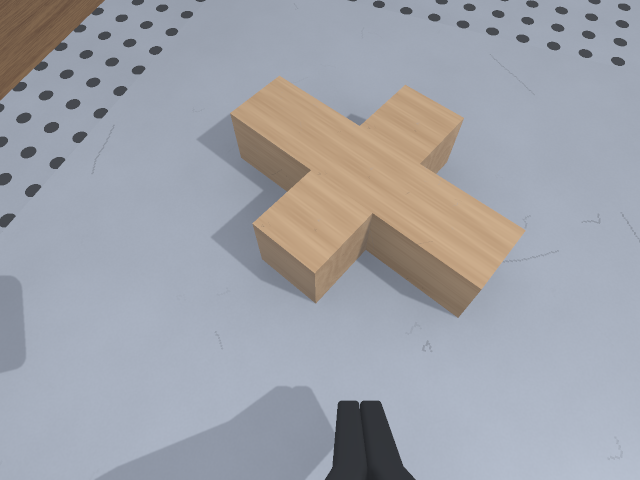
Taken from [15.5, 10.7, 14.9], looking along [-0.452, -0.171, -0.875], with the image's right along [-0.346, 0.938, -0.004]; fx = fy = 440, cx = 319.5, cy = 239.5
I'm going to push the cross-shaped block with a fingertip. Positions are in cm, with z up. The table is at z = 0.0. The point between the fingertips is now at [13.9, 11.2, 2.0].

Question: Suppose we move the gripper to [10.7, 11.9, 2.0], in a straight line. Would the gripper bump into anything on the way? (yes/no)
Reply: no
